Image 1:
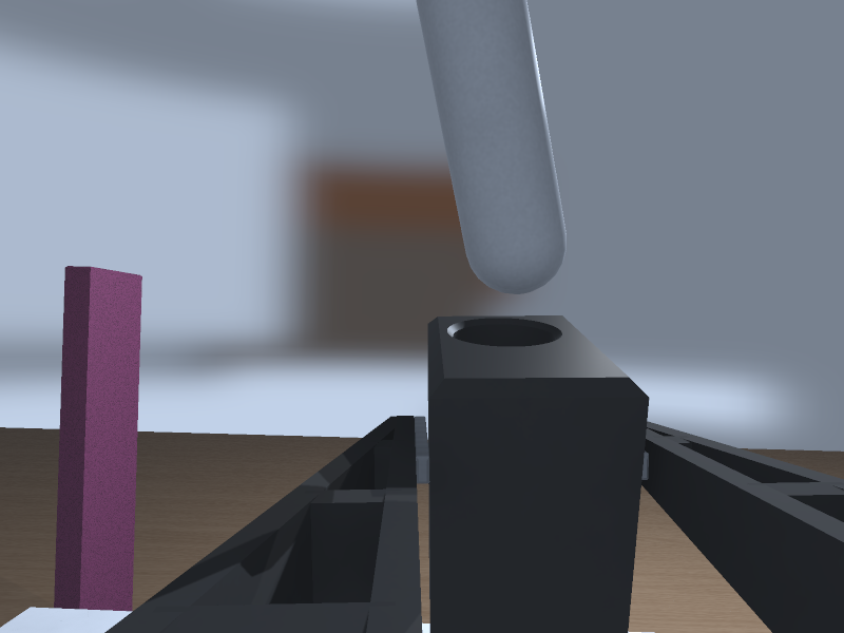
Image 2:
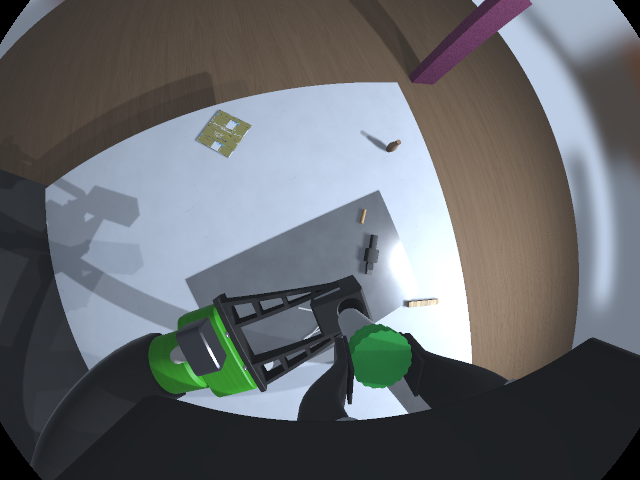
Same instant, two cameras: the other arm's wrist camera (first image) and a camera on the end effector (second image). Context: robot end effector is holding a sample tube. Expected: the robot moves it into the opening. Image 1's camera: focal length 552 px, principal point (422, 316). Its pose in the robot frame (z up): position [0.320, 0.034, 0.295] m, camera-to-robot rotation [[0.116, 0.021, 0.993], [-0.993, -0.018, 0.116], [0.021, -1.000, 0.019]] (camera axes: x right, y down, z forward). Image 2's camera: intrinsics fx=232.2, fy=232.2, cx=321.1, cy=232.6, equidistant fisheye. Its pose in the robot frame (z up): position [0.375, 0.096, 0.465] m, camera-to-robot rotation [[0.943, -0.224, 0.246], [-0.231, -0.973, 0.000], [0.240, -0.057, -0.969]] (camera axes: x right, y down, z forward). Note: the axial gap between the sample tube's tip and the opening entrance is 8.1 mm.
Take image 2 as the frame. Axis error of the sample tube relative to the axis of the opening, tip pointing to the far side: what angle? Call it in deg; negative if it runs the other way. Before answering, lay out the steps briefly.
If it were straight, the sample tube would be seen about 22° from end-on
It's seen about 11° from end-on
Its tail end leans 22 - 11 = 11° to the near side, so its tip points to the far side
So: 11

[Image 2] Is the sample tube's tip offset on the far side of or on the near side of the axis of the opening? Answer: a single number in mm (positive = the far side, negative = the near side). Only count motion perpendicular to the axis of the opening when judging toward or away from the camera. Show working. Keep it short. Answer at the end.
Image 2: tip at (348, 318), opening at (350, 310)
Image 1: tip at (524, 292), opening at (503, 330)
Let g be the gap along the axis, d the offset away from image 2's camera, and s the offset to the right in image 2
s ≈ -3.2 mm
In image 2 it looks 5.7 mm out along the axis: 0.35 g + 0.94 d + 0.02 s = 5.7
In image 1 it looks 7.2 mm out along the axis: 0.97 g + 0.03 d + 0.25 s = 7.2
Solving: g = 8.2 mm, d = 3.1 mm
So: 3.1

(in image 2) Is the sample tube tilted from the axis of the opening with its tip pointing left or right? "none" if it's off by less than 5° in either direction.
none
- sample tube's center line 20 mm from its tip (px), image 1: (504, 182)
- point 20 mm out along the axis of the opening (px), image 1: (506, 225)
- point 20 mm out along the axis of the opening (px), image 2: (353, 319)
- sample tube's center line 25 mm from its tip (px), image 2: (353, 324)
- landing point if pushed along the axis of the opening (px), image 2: (347, 314)
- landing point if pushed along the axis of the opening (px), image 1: (522, 335)

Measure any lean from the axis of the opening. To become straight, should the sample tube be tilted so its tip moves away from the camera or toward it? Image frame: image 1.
It should be tilted so its tip moves away from the camera.
